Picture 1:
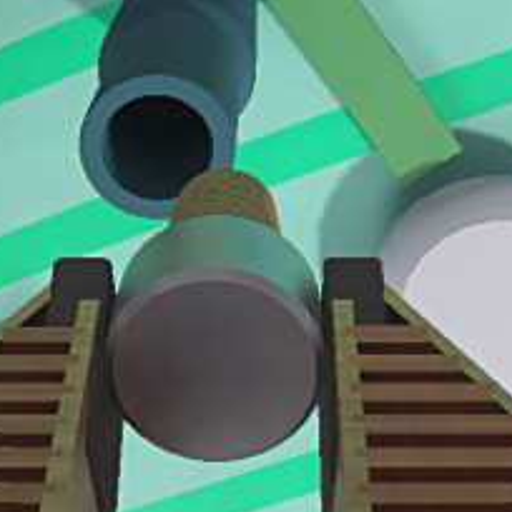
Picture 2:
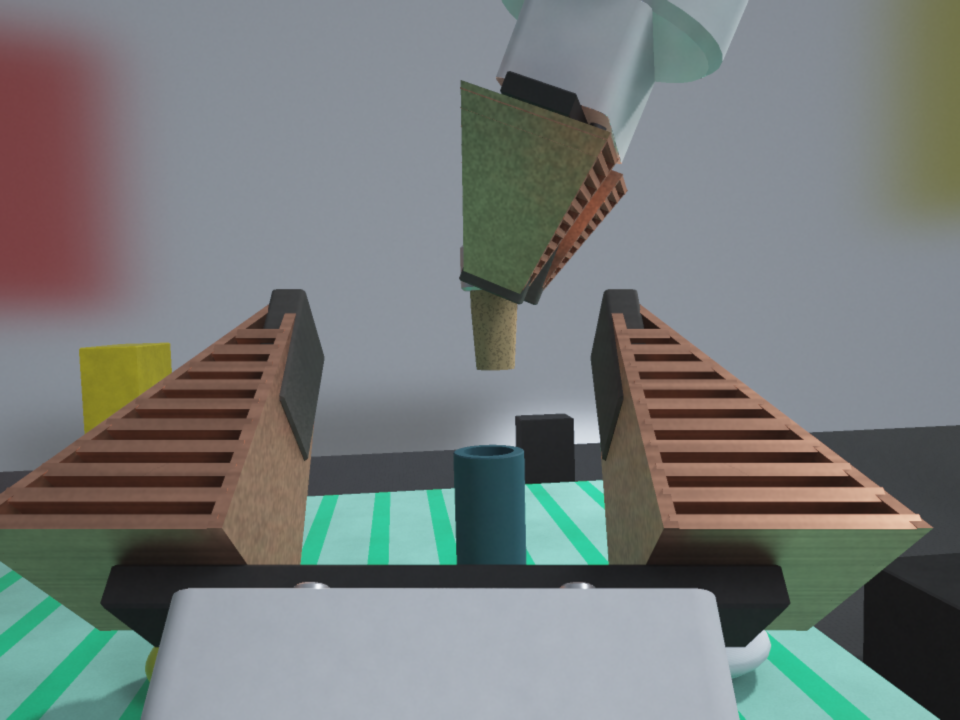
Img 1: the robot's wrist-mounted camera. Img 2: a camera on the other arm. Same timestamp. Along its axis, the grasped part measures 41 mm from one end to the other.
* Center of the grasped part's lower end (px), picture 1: (225, 215)
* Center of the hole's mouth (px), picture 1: (157, 148)
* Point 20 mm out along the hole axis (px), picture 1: (145, 197)
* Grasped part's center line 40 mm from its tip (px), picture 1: (214, 368)
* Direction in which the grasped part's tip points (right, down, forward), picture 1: [0.00, -0.49, 0.87]
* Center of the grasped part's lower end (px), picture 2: (495, 368)
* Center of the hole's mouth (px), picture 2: (488, 450)
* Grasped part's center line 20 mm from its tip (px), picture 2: (494, 308)
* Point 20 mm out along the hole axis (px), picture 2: (486, 388)
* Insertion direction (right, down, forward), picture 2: [0.03, 1.00, 0.07]
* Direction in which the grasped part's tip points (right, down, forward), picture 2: [0.03, 1.00, 0.07]
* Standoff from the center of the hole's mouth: 0.0255 m
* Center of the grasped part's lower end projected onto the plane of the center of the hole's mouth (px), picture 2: (497, 444)
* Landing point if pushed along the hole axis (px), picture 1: (230, 150)

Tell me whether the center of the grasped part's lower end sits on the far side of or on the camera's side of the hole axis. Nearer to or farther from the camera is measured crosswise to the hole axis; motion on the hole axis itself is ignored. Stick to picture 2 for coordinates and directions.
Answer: Far side

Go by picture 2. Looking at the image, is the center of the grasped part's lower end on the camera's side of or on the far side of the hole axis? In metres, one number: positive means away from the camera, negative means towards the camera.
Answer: +0.0101
